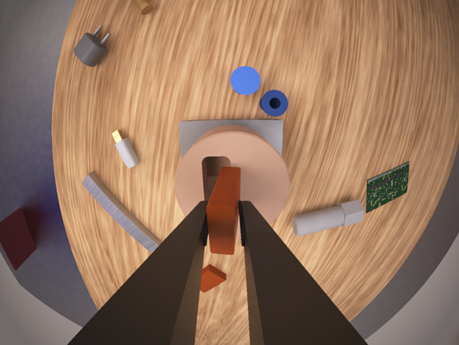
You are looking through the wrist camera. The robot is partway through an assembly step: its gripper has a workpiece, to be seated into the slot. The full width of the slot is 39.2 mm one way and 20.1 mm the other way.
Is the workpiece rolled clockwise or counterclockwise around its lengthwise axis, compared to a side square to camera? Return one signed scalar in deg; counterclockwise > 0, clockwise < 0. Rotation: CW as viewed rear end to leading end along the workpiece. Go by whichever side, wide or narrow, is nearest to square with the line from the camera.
11

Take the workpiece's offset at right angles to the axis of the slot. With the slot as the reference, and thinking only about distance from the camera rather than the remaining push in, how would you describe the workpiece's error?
Further from the camera than the target

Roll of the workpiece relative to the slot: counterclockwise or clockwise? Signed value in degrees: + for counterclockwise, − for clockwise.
-1

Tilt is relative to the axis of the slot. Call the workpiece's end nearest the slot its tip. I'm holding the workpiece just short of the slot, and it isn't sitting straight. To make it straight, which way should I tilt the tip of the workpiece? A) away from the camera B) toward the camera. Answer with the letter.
A

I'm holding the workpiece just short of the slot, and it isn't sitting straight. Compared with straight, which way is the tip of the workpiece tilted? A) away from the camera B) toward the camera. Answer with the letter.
B

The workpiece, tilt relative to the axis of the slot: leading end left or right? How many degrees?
right, 6°

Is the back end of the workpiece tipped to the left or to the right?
left
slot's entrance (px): (216, 183)
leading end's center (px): (231, 188)
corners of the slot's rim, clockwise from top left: (201, 156), (230, 156), (231, 206), (204, 207)
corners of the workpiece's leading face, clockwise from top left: (221, 166), (240, 167), (239, 207), (222, 206)
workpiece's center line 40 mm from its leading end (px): (223, 223)
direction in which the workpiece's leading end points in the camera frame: [0.11, -0.40, 0.91]
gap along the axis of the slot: 2.0 mm
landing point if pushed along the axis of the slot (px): (231, 186)
